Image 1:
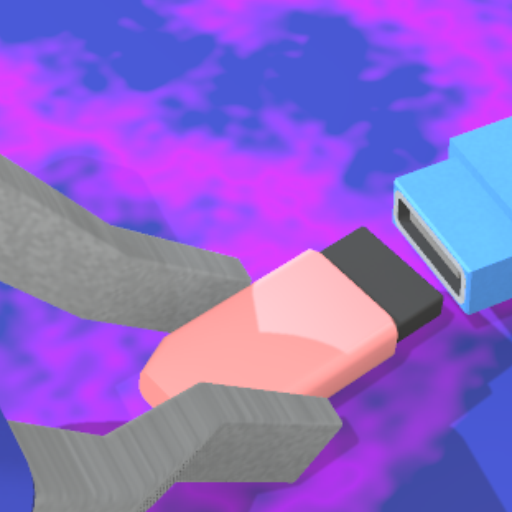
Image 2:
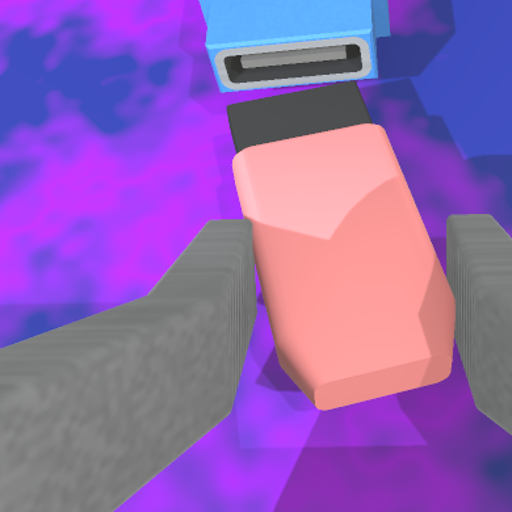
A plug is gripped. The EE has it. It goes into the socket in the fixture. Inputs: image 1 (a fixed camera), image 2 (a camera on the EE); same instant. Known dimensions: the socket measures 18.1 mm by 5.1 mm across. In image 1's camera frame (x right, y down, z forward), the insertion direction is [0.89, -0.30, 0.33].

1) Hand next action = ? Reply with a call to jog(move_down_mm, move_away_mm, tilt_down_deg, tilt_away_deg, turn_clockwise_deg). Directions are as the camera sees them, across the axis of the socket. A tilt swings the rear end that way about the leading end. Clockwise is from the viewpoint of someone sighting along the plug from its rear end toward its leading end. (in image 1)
jog(-1.7, -2.8, -10, 10, -6)
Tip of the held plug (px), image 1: (401, 269)
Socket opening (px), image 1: (428, 246)
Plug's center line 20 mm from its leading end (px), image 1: (299, 333)
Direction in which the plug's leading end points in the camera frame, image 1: [0.76, -0.42, 0.50]
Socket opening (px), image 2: (293, 63)
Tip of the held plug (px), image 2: (292, 103)
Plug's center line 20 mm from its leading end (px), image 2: (328, 214)
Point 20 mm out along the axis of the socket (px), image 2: (289, 180)
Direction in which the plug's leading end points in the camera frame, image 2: [-0.25, -0.73, 0.63]
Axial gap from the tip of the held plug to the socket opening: 4 mm
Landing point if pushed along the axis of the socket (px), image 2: (293, 81)
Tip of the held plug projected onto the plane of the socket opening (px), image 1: (426, 260)
